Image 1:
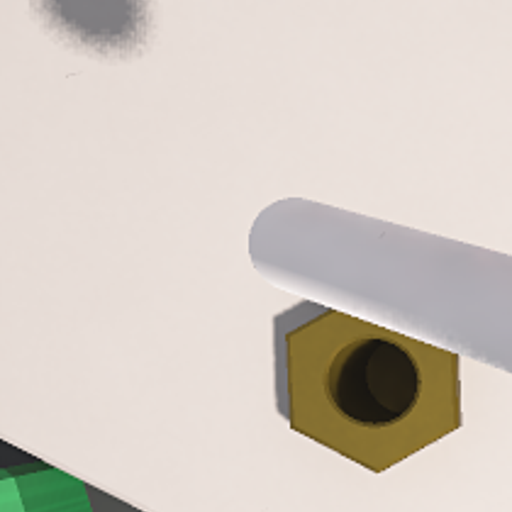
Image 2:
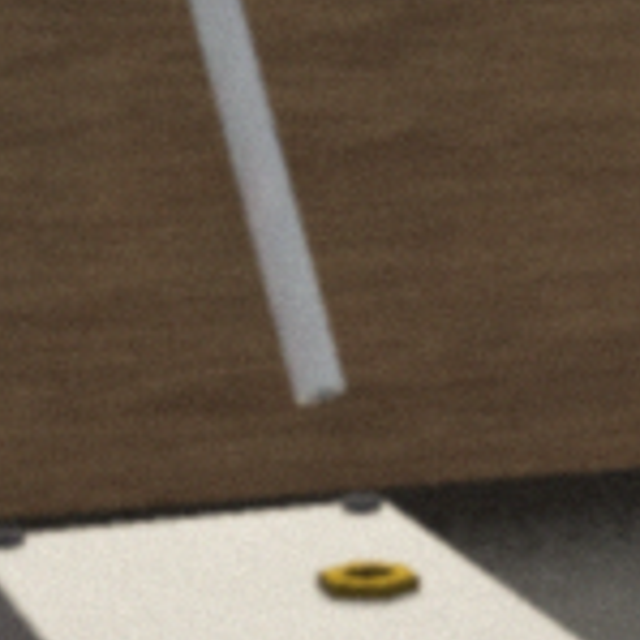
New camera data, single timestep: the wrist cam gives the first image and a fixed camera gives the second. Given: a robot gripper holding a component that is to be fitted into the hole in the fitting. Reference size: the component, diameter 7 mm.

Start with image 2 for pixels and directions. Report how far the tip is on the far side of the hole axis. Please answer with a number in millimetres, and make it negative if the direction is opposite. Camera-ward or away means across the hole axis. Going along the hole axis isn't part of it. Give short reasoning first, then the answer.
Tip at (320, 394), hole at (368, 572)
Gap along the axis ≈ 28.8 mm
Pushed straight in, it lands at (325, 588)
Its miss has a component of 14.7 px to the near side
Scale that way ≈ 1.71 px/mm
Offset = 14.7 / 1.71 = 8.6 mm
Answer: -8.6

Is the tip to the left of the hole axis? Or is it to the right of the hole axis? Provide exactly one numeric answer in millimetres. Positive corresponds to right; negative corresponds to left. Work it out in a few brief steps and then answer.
Tip at (320, 394), hole at (368, 572)
Gap along the axis ≈ 28.8 mm
Pushed straight in, it lands at (325, 588)
Its miss has a component of 43.1 px left
Scale that way ≈ 6.75 px/mm
Offset = 43.1 / 6.75 = 6.4 mm
Answer: -6.4

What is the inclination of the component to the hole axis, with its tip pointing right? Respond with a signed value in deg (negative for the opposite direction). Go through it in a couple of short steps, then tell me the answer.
Tip at (320, 394)
50 mm back along its center line: (233, 71)
If it were straight, that would be at (310, 42)
The difference has a component of 80.4 px left
At about 6.99 px/mm, that's 80.4 / 6.99 = 11.5 mm
Its tail end leans asin(11.5 / 50) = 13° that way, so its tip points right
Answer: 13

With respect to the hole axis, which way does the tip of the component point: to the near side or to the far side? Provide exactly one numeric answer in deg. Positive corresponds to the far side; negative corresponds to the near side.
-24
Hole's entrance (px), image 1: (372, 381)
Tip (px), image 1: (296, 245)
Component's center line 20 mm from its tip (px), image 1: (395, 276)
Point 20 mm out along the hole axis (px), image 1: (339, 386)
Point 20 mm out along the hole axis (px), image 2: (365, 441)
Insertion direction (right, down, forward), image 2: [0.04, 0.95, 0.30]
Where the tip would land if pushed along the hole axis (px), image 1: (350, 256)
